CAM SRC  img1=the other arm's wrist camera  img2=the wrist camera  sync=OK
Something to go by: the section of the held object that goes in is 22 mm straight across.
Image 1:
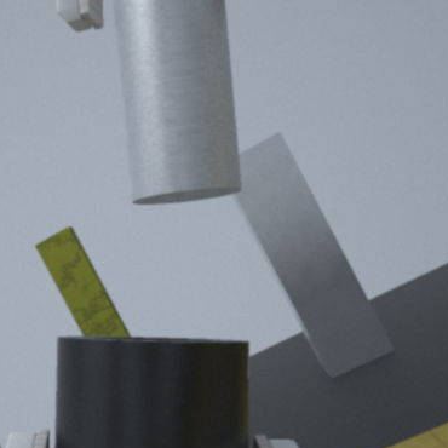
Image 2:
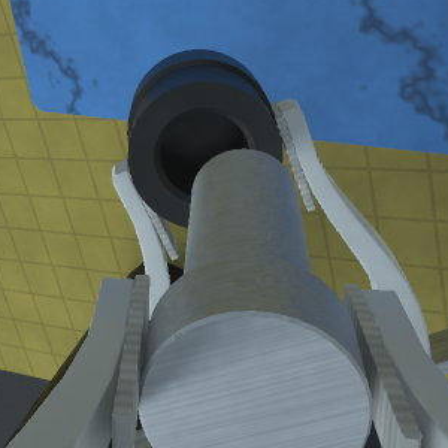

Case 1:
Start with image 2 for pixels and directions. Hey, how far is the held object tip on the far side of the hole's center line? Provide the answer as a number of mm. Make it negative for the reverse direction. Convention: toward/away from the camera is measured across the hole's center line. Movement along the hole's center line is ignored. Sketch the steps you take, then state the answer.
Image 2: leading end at (243, 196), hole at (205, 157)
Image 1: leading end at (186, 196), hole at (151, 338)
Let g be the gap along the axis, d the offset away from image 2's camera, and s the offset to the right in image 2
s ≈ 6.7 mm
In image 2 it looks 9.5 mm out along the axis: 0.29 g + 0.96 d - 0.06 s = 9.5
In image 1 it looks 28.9 mm out along the axis: 1.0 g - 0.02 d = 28.9
Solving: g = 28.9 mm, d = 1.6 mm
So: 1.6
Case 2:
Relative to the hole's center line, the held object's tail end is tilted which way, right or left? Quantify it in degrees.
6 degrees left
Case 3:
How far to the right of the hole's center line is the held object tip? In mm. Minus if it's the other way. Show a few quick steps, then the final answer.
Leading end at (243, 196), hole at (205, 157)
Gap along the axis ≈ 28.9 mm
Pushed straight in, it lands at (232, 157)
Its miss has a component of 26.9 px right
Scale that way ≈ 4.03 px/mm
Offset = 26.9 / 4.03 = 6.7 mm
So: 6.7
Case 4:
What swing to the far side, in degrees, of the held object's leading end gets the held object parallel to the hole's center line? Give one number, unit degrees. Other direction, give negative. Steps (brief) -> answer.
If it were straight, the held object would be seen about 20° from end-on
It's seen about 27° from end-on
Its tail end leans 27 - 20 = 7° to the far side, so its leading end points to the near side
So: 7
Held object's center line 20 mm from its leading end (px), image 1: (177, 97)
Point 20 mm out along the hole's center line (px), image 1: (153, 241)
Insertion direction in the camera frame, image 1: [-0.02, 1.00, -0.05]
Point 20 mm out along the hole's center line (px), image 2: (209, 182)
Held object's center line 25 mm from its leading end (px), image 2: (246, 259)
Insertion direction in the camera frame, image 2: [0.05, -0.20, 0.98]
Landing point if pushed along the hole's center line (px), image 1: (184, 339)
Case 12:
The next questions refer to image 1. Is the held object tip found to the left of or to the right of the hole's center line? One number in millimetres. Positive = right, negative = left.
6.6
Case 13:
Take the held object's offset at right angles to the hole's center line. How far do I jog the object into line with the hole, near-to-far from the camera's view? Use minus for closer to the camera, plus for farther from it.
+2.0 mm
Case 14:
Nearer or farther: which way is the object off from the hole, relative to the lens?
Nearer
